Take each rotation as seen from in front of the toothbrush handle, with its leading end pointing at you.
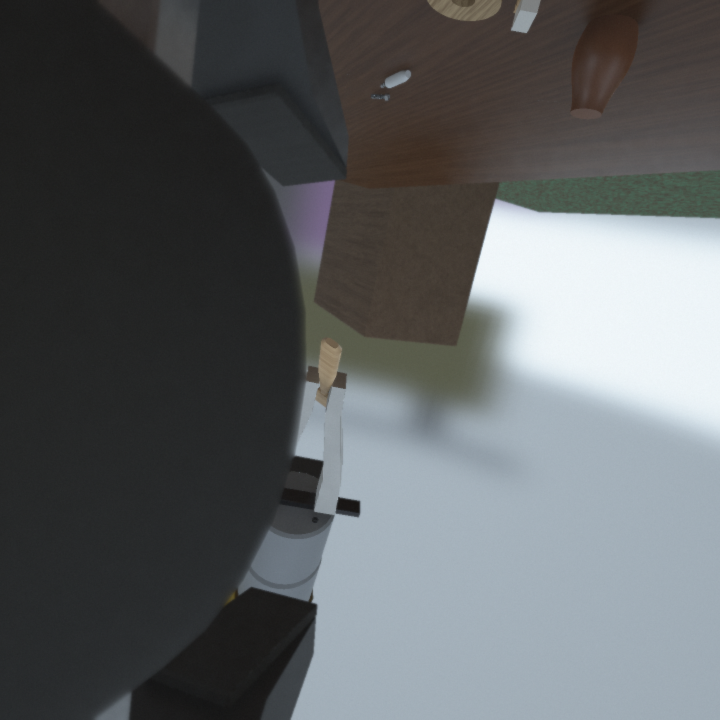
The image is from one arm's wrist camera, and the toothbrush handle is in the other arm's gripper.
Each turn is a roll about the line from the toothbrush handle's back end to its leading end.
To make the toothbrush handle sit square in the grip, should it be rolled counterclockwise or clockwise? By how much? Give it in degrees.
27 deg counterclockwise
